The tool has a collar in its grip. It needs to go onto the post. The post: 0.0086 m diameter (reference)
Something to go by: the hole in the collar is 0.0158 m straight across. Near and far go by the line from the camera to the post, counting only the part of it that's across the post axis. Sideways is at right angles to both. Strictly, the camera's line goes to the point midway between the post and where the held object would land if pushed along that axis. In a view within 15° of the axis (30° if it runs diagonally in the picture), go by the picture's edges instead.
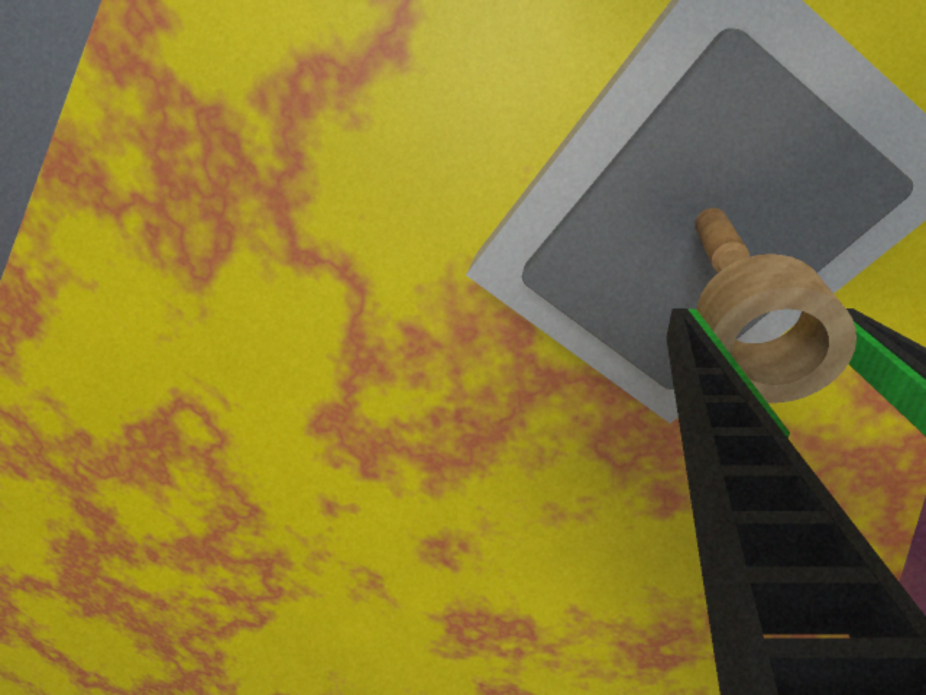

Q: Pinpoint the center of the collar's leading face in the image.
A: (759, 309)

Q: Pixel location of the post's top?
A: (731, 260)

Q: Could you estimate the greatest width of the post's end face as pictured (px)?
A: 26 px

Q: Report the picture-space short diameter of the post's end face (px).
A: 22 px

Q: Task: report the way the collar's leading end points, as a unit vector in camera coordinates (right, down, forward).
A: [0.19, -0.50, 0.84]

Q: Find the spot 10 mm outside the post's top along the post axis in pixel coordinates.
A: (740, 277)

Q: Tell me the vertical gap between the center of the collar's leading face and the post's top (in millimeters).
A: 26.4 mm

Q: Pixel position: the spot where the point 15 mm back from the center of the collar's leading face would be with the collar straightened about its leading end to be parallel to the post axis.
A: (779, 346)

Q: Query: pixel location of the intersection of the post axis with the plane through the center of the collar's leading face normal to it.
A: (757, 309)

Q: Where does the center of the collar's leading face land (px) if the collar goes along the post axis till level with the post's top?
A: (732, 261)

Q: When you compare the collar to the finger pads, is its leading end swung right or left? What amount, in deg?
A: right, 11.2 degrees

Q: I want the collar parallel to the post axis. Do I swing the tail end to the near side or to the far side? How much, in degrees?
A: near side, 0.2 degrees
